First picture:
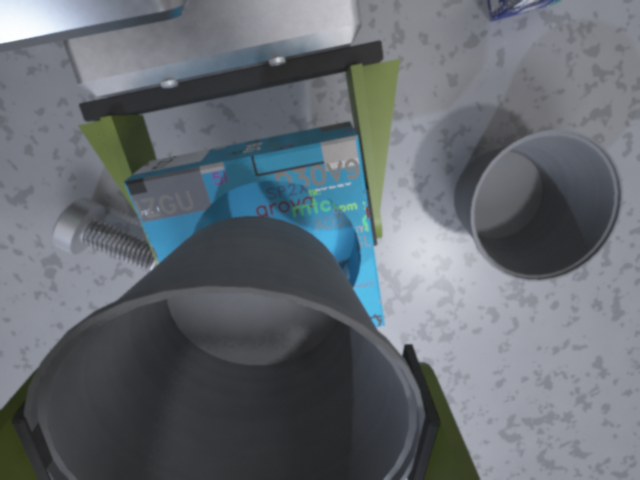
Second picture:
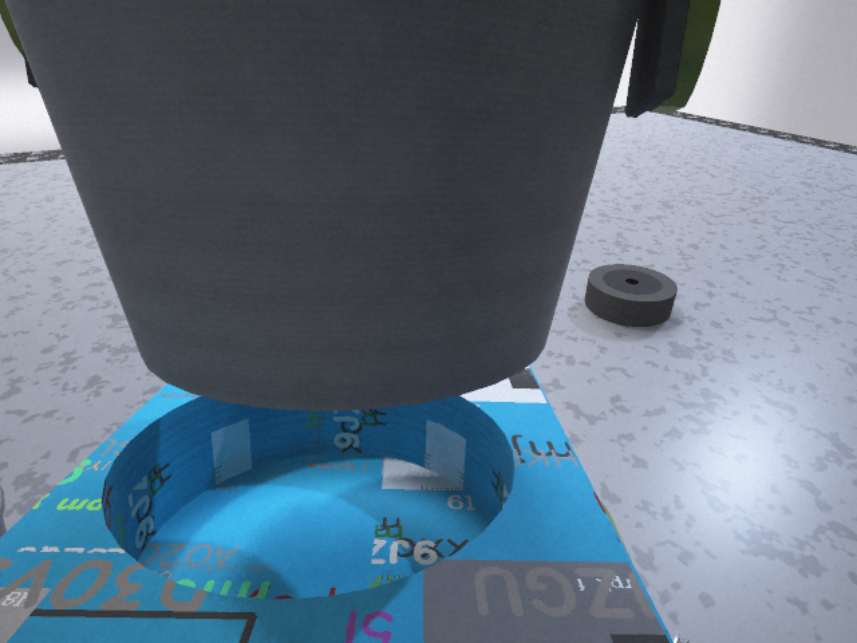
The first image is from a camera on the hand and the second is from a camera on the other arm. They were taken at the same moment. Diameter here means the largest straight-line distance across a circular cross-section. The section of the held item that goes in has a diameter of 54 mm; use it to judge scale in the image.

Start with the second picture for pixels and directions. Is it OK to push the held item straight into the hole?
No. Move the held item 4.8 mm left. Then push it straight in.
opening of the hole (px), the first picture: (276,262)
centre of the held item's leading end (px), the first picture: (256,298)
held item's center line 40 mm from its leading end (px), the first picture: (240,408)
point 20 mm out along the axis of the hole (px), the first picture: (272,295)
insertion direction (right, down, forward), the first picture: [-0.04, -0.45, 0.89]
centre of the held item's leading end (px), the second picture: (353,323)
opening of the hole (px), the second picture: (323,445)
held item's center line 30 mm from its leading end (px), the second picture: (347,96)
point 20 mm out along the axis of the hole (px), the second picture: (320,322)
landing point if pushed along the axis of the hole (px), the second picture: (354,446)
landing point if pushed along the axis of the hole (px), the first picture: (262,264)
